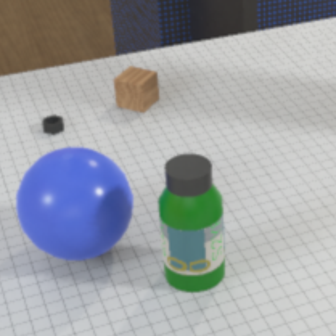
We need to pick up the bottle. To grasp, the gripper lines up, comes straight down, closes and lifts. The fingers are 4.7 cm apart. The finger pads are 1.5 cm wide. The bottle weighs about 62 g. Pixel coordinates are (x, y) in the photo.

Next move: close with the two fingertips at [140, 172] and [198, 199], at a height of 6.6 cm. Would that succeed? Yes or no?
No
